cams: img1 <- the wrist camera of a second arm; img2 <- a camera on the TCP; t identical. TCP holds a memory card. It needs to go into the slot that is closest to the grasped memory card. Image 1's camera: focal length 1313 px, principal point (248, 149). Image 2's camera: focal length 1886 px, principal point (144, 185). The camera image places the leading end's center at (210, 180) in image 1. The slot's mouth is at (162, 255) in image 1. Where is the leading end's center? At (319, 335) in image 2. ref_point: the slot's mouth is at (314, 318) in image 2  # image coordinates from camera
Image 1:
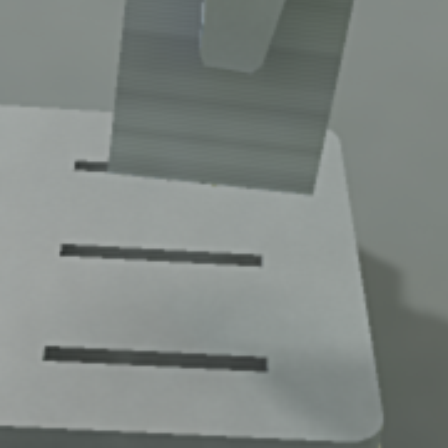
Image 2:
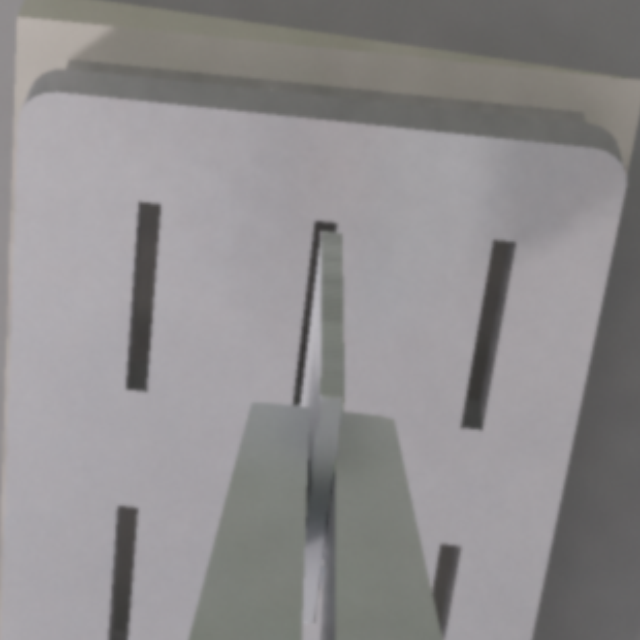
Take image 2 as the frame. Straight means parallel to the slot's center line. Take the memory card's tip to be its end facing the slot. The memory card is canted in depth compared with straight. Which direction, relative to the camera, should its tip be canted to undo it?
Toward the camera

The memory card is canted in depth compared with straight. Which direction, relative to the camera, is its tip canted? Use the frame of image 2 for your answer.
Away from the camera

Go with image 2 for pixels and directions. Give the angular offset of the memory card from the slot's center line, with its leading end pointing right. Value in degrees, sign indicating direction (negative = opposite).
-1

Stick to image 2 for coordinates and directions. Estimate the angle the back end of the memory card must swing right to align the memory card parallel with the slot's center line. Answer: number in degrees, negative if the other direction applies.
-1

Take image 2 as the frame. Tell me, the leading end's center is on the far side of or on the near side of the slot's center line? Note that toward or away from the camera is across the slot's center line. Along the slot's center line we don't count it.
Near side

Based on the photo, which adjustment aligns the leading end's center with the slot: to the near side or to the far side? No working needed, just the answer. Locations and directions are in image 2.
Far side

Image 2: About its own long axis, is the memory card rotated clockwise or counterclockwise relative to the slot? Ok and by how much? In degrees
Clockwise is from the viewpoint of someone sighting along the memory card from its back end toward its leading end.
0 degrees
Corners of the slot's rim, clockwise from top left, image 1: (61, 243), (262, 254), (262, 267), (59, 255)
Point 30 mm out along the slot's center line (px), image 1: (176, 33)
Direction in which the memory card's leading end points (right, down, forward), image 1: [-0.14, 0.83, 0.53]
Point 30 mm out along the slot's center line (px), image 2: (304, 484)
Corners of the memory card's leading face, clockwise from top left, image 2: (321, 230), (342, 232), (317, 435), (297, 433)
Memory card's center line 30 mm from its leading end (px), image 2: (317, 500)
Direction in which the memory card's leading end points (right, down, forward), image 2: [0.09, -0.42, 0.90]
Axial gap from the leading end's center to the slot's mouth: 11.4 mm
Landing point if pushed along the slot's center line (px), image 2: (322, 278)
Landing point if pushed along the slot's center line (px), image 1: (204, 259)

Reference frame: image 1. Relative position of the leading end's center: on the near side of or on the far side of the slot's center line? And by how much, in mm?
Near side, 0.2 mm
